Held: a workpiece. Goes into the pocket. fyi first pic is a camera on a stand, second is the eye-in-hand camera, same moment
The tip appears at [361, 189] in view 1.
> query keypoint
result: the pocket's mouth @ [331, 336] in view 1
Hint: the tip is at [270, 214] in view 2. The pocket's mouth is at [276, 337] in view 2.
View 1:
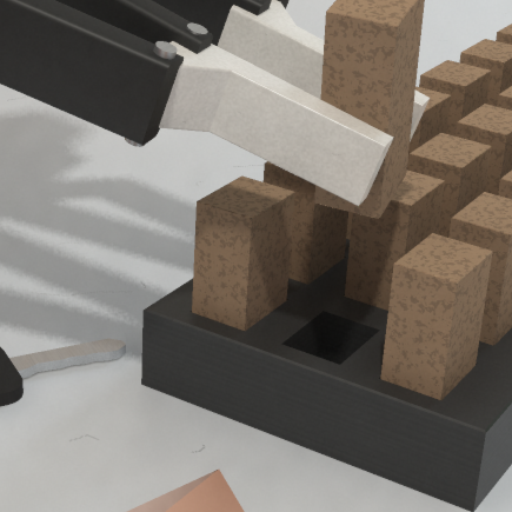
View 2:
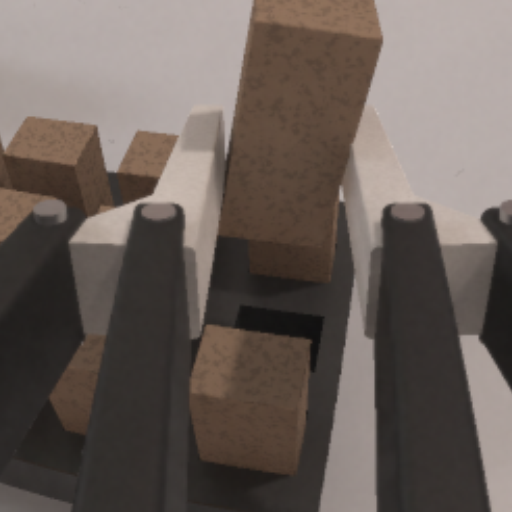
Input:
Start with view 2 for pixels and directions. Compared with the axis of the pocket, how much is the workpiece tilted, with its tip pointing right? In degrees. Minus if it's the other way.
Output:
-10
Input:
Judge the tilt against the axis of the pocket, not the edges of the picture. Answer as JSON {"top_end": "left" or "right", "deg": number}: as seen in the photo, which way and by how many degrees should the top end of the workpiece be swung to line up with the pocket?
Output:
{"top_end": "left", "deg": 10}
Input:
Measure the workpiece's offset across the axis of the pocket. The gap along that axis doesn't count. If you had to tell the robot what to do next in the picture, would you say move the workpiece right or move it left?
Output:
I'd say move it right.
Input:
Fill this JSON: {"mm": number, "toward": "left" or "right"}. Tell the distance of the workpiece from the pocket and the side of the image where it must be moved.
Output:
{"mm": 0.9, "toward": "right"}
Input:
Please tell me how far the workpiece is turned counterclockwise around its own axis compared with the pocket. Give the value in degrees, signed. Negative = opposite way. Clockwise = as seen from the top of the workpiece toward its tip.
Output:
10
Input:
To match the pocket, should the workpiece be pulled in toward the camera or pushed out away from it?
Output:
Pulled in
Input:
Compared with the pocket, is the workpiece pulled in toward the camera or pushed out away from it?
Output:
Pushed out
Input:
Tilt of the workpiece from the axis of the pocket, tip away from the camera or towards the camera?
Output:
Towards
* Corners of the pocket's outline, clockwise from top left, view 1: [281, 343], [323, 310], [380, 330], [340, 364]
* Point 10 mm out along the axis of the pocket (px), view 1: [334, 300]
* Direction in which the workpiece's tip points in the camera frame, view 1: [-0.06, 0.80, 0.59]
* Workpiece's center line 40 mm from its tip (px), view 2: [309, 43]
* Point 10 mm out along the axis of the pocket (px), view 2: [275, 313]
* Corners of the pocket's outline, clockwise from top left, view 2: [239, 304], [324, 316], [314, 372], [225, 359]
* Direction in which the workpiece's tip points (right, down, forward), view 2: [-0.16, 0.81, 0.56]
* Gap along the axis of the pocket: 39.2 mm
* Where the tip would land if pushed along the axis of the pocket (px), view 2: [272, 325]
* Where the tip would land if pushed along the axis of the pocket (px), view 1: [346, 338]
